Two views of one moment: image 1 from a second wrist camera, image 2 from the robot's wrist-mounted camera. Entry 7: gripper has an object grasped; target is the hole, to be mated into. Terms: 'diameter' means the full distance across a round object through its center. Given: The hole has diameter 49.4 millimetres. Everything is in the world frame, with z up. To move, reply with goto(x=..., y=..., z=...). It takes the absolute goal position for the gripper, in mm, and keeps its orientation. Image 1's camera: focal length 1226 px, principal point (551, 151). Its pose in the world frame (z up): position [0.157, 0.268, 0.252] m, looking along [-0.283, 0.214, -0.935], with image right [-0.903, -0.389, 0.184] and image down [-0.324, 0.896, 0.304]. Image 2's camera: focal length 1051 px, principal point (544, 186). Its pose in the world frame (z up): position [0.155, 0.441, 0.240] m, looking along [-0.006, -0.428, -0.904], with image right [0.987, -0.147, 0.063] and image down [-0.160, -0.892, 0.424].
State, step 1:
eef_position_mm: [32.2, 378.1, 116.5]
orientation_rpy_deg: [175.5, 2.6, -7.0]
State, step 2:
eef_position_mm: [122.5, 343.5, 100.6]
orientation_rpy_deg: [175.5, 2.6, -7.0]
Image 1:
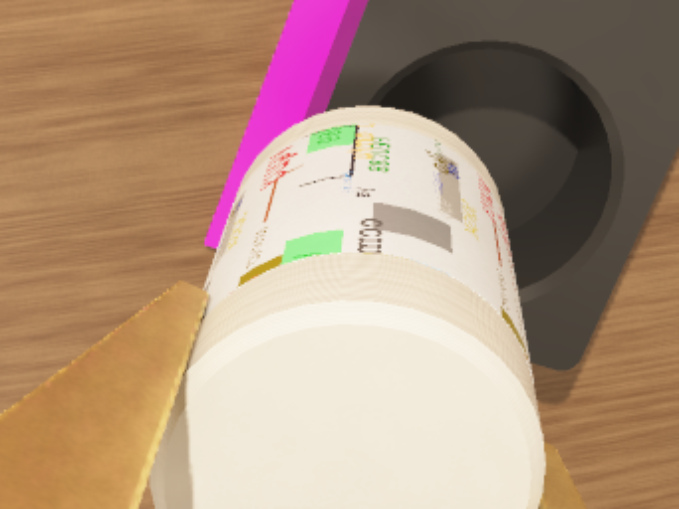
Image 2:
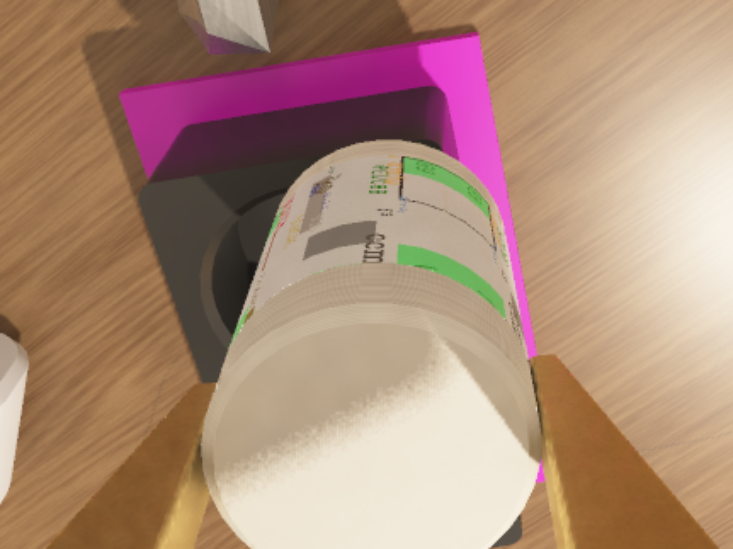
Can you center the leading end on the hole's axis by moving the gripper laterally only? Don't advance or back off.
goto(x=104.1, y=330.1, z=100.6)
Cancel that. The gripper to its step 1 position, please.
goto(x=32.2, y=378.1, z=116.5)
